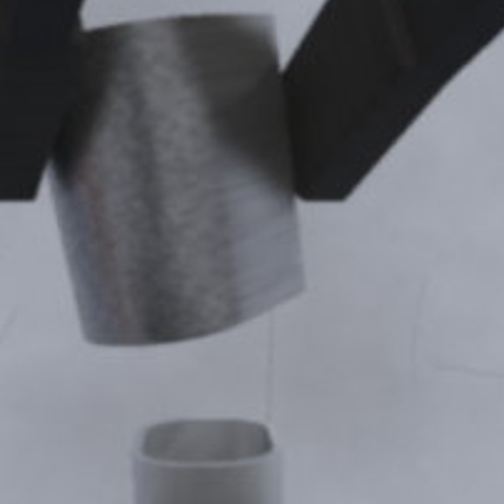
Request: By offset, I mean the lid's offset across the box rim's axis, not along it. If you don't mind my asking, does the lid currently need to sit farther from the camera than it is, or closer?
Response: closer

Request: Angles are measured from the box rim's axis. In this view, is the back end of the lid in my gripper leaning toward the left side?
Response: Yes

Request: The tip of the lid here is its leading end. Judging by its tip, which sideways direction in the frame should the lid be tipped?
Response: Left

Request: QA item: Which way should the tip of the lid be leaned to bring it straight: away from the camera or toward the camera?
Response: The tip should be leaned 6.9° toward the camera.

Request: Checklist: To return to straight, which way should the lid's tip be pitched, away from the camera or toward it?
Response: The tip should be pitched 6.9° toward the camera.
